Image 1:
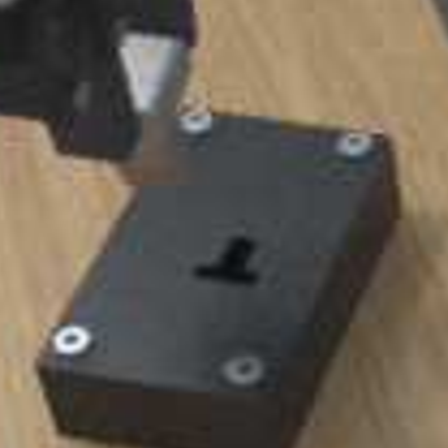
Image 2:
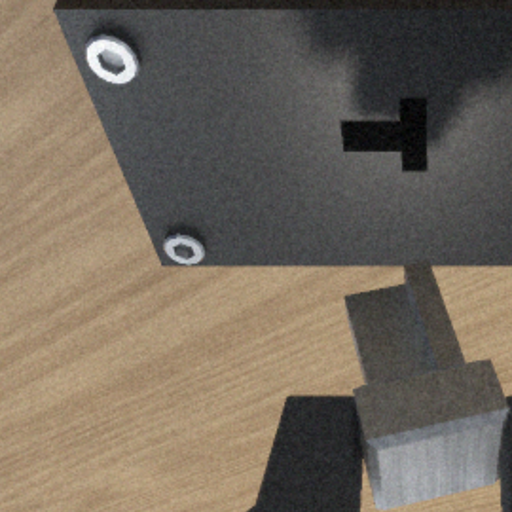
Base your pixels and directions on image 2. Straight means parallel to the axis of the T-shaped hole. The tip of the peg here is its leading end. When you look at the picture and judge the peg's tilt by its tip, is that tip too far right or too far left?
The tip is too far left.
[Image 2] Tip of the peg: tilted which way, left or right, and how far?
15° to the left
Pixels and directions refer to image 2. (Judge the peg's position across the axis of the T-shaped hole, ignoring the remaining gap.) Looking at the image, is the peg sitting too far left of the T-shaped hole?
No
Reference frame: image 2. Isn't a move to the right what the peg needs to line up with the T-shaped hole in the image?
No
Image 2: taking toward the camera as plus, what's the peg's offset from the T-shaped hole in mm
-8 mm
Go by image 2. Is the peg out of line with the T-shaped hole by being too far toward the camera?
No
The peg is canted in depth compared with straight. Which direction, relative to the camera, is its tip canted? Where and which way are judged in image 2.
Away from the camera
